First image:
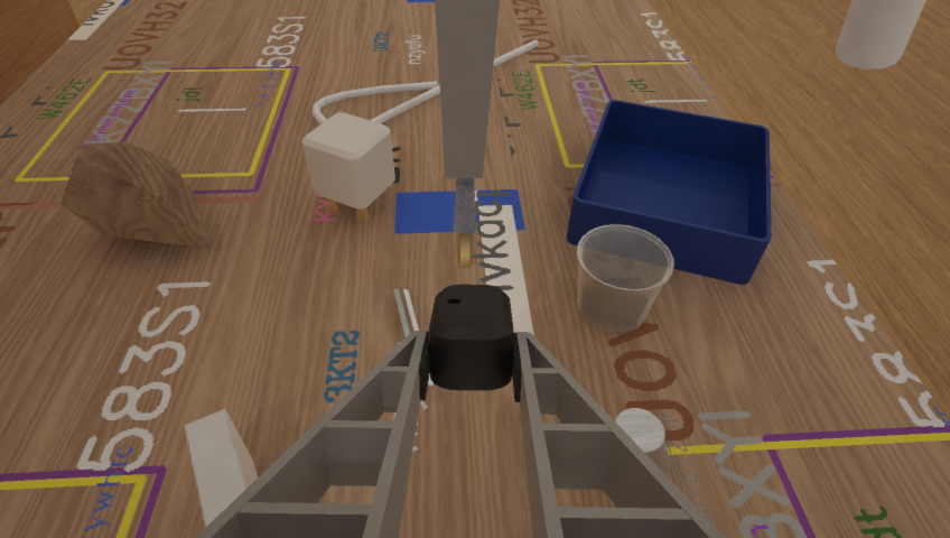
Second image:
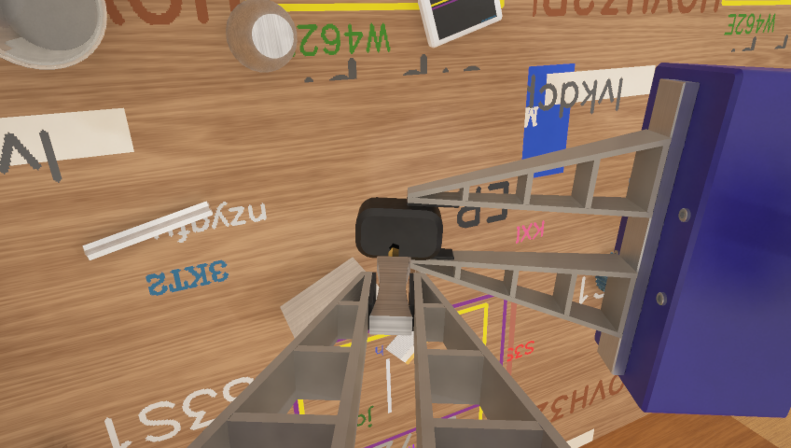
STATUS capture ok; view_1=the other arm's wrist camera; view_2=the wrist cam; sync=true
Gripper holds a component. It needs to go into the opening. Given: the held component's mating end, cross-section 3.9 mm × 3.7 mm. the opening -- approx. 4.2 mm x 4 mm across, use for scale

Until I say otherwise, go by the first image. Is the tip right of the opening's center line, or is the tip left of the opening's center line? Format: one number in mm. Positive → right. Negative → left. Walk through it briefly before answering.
Tip at (464, 265), opening at (454, 301)
Gap along the axis ≈ 10.2 mm
Pushed straight in, it lands at (464, 301)
Its miss has a component of 10.6 px right
Scale that way ≈ 3.76 px/mm
Offset = 10.6 / 3.76 = 2.8 mm
So: +2.8
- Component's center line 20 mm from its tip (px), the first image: (465, 189)
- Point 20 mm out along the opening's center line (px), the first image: (454, 228)
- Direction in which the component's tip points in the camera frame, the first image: [-0.01, 0.95, 0.32]
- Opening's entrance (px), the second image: (394, 248)
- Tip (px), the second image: (394, 252)
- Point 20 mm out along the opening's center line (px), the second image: (393, 271)
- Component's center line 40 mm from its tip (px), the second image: (391, 308)
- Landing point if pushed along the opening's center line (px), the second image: (394, 241)

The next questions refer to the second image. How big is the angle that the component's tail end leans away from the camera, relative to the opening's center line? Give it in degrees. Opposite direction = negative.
0
